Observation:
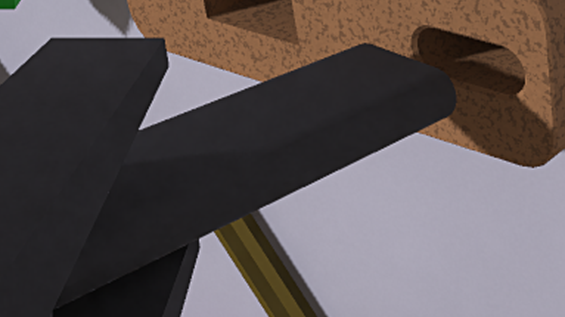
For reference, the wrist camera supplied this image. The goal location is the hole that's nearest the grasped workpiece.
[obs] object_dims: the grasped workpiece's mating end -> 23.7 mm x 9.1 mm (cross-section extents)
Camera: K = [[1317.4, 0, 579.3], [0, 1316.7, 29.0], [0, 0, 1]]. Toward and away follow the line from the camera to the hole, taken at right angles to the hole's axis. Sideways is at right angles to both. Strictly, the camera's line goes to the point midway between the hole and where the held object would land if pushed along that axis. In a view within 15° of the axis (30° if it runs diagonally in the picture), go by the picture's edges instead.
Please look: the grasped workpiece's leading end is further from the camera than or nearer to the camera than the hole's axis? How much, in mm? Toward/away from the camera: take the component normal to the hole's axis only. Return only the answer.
Further, 6.5 mm
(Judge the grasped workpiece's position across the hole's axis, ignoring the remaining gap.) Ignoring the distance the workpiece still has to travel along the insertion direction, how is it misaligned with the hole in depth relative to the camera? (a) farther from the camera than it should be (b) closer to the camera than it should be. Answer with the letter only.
a
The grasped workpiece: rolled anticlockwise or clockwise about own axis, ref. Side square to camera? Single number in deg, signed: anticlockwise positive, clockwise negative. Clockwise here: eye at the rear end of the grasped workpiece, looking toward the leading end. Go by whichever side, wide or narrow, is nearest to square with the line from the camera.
-35
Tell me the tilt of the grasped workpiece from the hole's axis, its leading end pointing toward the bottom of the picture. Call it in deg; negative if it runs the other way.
6
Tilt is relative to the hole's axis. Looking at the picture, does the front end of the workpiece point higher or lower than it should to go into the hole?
lower
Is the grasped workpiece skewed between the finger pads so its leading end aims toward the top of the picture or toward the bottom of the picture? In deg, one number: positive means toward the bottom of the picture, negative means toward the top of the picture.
8
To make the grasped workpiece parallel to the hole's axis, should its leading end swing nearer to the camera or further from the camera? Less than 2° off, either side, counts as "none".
Nearer
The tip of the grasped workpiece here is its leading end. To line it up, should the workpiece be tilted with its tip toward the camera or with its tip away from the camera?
Tilt it 5° with its tip toward the camera.
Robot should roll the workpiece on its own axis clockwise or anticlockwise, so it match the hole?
anticlockwise
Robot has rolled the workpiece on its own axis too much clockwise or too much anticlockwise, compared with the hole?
clockwise
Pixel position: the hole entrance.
(467, 62)
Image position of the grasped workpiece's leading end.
(407, 78)
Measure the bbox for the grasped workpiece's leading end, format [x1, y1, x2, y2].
[361, 48, 455, 108]
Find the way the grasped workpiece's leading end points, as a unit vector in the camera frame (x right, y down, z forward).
[0.56, -0.26, 0.79]
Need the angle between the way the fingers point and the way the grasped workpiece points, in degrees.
35°
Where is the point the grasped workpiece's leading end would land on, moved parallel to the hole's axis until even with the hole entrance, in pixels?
(436, 59)
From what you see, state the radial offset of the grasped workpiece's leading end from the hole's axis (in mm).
7.3 mm
